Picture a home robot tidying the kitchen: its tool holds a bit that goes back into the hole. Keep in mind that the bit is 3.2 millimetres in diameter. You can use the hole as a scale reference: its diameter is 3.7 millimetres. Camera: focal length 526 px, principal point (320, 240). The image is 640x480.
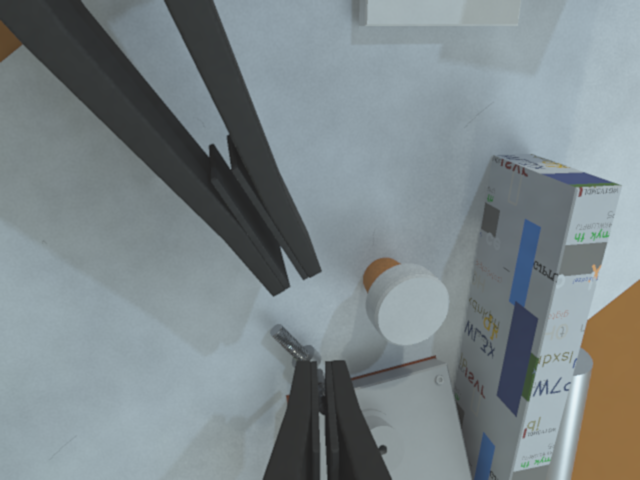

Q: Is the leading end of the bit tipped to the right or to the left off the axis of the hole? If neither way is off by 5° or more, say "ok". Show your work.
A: Leading end at (318, 372)
50 mm back along its center line: (322, 407)
If it were straight, that would be at (355, 405)
The difference has a component of 31.7 px to the left
At about 3.53 px/mm, that's 31.7 / 3.53 = 9.0 mm
Its back end leans asin(9.0 / 50) = 10° that way, so its leading end points to the right
=> right
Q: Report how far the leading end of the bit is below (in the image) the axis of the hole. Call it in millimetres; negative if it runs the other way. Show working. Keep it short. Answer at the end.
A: Leading end at (318, 372), hole at (382, 449)
Gap along the axis ≈ 1.4 mm
Pushed straight in, it lands at (318, 371)
Its miss has a component of 81.6 px toward the top of the picture
Scale that way ≈ 2.71 px/mm
Offset = 81.6 / 2.71 = 30.1 mm
=> -30.1
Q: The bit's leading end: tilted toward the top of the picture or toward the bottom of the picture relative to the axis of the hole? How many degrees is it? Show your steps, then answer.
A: Leading end at (318, 372)
50 mm back along its center line: (322, 407)
If it were straight, that would be at (355, 405)
The difference has a component of 0.6 px toward the bottom of the picture
At about 3.69 px/mm, that's 0.6 / 3.69 = 0.2 mm
Its back end leans asin(0.2 / 50) = 0° that way
=> 0°
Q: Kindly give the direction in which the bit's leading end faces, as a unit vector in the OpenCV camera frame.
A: [-0.02, 0.06, 1.00]
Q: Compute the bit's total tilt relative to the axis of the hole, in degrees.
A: 10°
